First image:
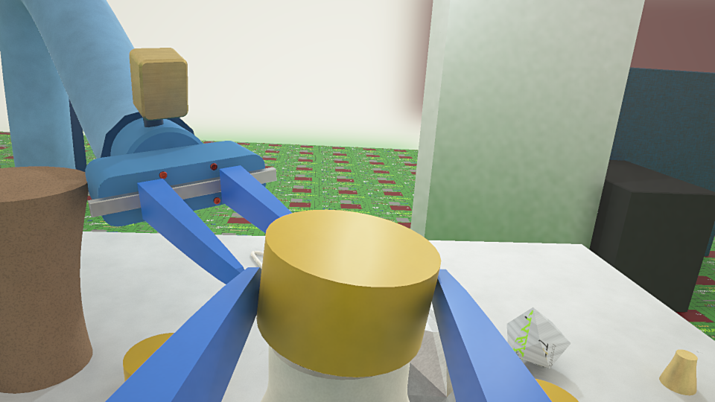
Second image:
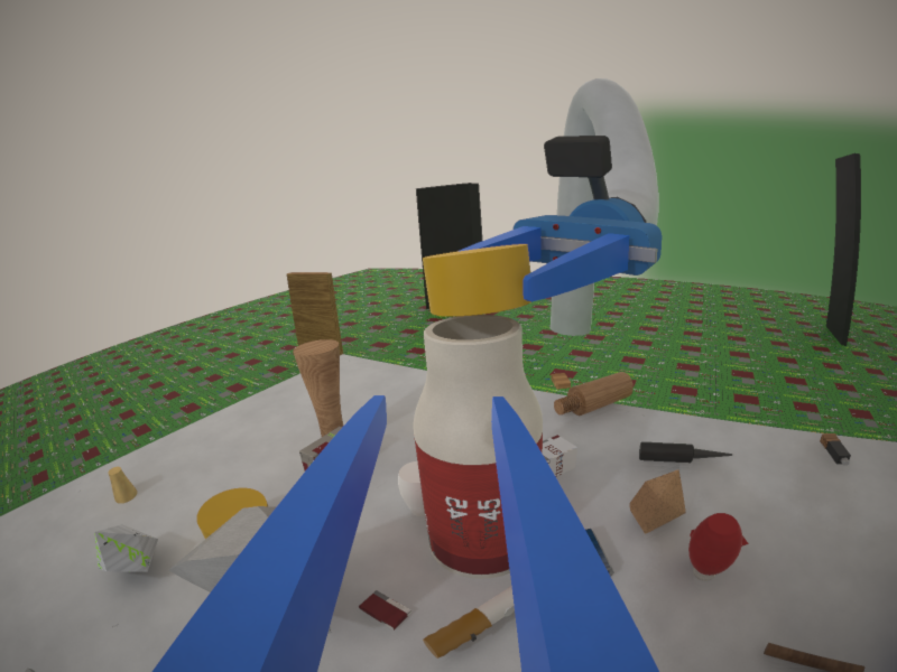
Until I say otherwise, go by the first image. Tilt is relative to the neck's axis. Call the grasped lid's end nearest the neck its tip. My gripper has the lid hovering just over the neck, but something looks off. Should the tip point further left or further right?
Further right.

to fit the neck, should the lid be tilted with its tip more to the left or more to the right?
right

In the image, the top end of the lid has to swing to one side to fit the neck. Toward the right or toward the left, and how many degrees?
Toward the left, 6°

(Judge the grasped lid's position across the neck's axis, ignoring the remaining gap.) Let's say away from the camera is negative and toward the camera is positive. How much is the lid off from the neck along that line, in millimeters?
+9.1 mm
